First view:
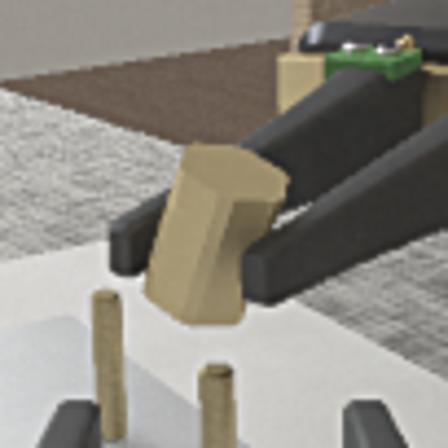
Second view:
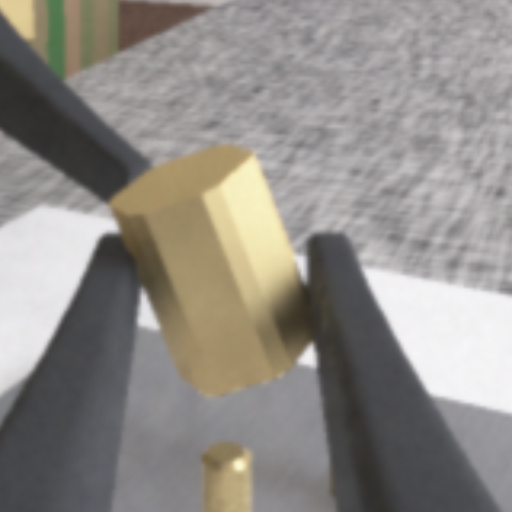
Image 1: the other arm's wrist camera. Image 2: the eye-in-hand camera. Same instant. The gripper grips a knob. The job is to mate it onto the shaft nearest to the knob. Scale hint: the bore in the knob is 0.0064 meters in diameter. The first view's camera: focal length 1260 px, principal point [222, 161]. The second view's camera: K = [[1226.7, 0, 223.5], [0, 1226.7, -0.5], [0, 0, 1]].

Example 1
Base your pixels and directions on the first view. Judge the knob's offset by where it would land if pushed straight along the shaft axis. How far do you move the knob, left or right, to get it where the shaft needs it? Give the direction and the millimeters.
3.2 mm right
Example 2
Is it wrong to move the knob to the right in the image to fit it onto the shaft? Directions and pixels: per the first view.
No
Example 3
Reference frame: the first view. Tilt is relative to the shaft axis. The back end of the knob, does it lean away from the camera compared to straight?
No
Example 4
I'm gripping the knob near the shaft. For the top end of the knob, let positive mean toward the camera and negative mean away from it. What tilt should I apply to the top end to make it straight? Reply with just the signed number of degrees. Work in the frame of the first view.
-12
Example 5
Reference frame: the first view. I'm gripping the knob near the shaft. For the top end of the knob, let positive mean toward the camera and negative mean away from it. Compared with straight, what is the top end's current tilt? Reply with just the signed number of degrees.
12
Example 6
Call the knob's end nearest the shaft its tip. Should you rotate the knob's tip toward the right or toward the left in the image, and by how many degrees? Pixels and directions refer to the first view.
Toward the right, 17°
